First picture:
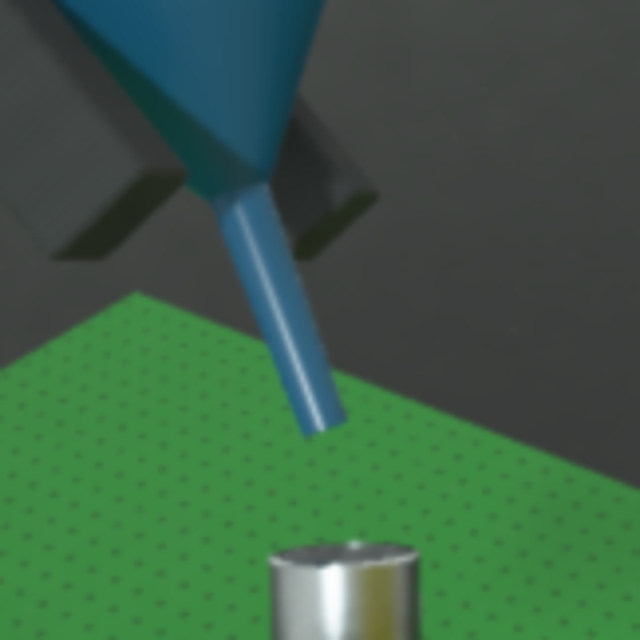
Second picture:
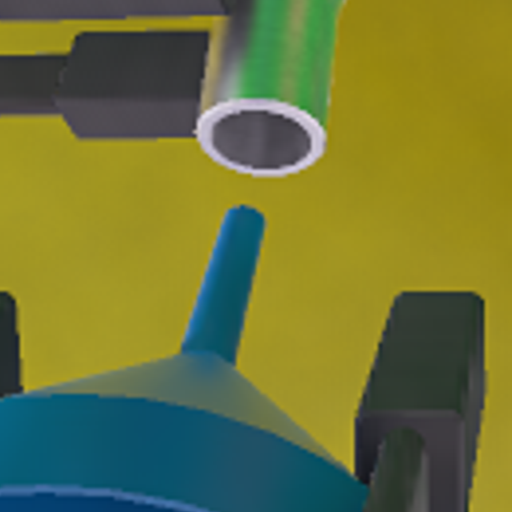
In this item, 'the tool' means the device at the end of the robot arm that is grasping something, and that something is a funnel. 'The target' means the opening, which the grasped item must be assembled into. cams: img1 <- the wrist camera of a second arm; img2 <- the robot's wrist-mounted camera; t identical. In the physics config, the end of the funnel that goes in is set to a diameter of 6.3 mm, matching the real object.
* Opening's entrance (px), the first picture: (344, 552)
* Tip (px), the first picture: (326, 429)
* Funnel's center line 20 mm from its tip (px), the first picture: (260, 251)
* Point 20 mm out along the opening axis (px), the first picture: (339, 365)
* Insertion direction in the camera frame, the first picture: [0.01, 1.00, 0.09]
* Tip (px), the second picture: (244, 222)
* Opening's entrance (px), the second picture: (260, 140)
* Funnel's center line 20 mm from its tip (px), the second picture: (214, 333)
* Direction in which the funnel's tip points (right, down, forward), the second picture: [0.00, -0.54, 0.84]
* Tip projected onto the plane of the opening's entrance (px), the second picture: (256, 132)
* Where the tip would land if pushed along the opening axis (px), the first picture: (329, 552)
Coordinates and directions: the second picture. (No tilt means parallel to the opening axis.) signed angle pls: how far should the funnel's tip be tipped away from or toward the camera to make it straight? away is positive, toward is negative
-18.9°
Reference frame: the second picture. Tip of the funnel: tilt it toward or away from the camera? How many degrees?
Toward, 18.9°
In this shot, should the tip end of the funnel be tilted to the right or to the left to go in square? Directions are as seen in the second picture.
It should be tilted to the left.
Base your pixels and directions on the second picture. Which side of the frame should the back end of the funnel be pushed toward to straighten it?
Right
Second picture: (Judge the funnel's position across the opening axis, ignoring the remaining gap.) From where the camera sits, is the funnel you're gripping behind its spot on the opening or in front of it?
In front
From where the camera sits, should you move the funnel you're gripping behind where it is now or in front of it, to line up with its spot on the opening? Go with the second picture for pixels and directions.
Behind
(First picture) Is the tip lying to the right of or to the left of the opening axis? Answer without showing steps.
Left
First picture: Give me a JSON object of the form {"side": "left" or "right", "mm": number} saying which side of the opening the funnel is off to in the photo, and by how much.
{"side": "left", "mm": 1.6}
